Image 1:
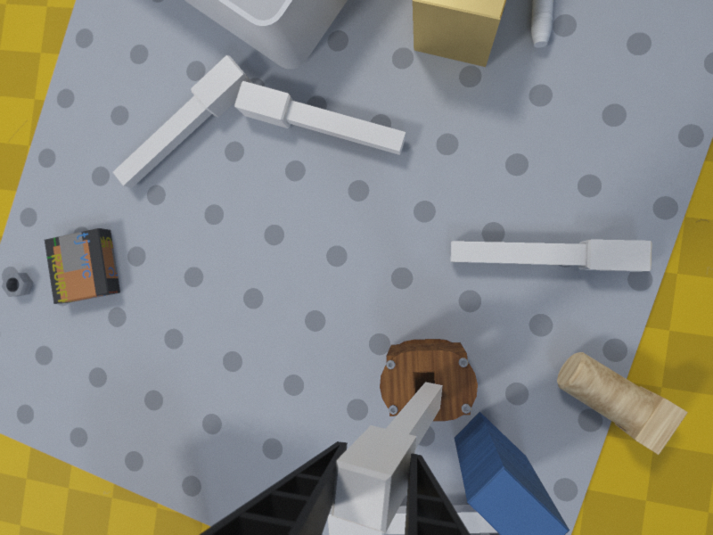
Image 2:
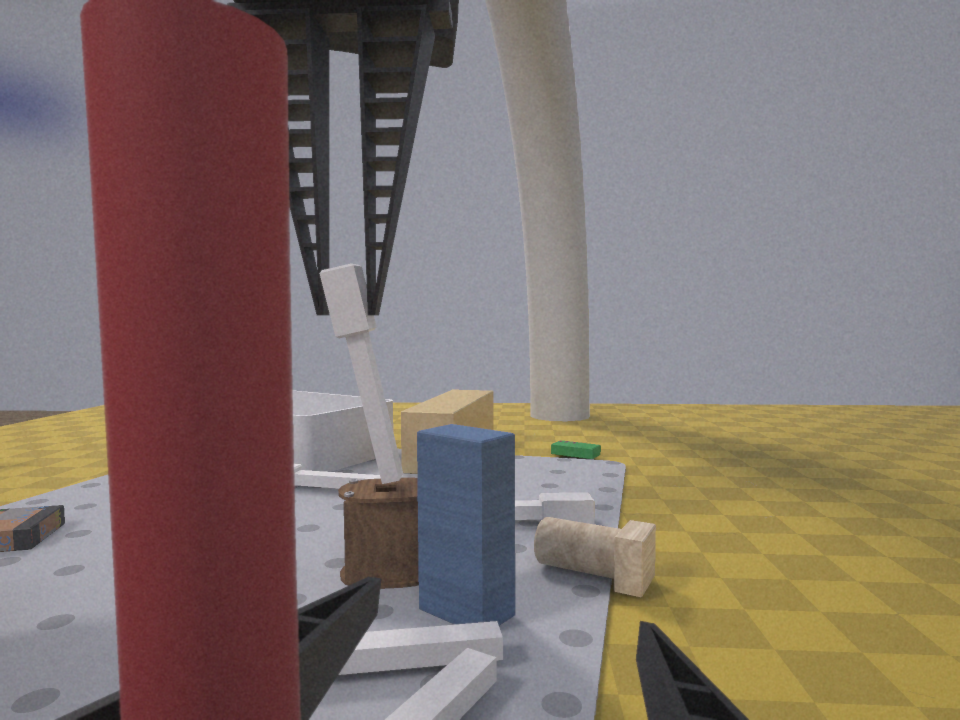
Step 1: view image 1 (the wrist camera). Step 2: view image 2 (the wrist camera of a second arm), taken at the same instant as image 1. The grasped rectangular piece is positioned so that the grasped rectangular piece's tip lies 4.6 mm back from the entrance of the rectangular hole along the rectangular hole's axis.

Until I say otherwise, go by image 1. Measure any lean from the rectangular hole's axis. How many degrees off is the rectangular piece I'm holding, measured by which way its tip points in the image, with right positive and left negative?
13°
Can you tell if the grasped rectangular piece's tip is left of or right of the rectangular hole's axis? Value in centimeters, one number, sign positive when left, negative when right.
-0.32
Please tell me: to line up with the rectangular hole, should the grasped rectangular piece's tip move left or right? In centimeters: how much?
0.32 cm left
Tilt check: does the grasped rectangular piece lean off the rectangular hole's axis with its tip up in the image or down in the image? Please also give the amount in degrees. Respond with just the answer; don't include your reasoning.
1° up
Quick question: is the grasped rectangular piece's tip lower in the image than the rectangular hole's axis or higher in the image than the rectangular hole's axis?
Lower
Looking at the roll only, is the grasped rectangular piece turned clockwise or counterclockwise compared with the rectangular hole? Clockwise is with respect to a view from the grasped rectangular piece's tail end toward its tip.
Clockwise
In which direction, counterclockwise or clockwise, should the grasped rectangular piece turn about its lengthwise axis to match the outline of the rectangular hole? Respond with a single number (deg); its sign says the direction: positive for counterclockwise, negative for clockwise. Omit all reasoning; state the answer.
9
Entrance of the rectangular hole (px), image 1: (425, 385)
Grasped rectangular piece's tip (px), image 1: (432, 395)
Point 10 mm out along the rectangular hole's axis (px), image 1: (425, 391)
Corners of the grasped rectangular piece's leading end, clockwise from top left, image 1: (425, 382), (442, 385), (440, 408), (423, 405)
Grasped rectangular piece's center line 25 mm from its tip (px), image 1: (419, 413)
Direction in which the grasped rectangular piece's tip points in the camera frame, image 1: [0.35, -0.01, 0.94]
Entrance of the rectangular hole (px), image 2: (386, 487)
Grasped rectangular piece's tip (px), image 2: (392, 478)
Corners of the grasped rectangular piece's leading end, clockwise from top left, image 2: (386, 476), (403, 473), (399, 480), (382, 484)
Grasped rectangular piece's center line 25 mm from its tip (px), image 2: (378, 421)
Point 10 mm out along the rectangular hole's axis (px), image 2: (385, 464)
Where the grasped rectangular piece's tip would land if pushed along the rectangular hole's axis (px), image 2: (393, 489)
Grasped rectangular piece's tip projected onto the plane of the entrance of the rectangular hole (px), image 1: (432, 392)
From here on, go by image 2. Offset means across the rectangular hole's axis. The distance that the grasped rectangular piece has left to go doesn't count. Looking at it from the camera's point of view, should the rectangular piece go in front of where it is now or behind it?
behind
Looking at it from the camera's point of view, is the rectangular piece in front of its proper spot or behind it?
front
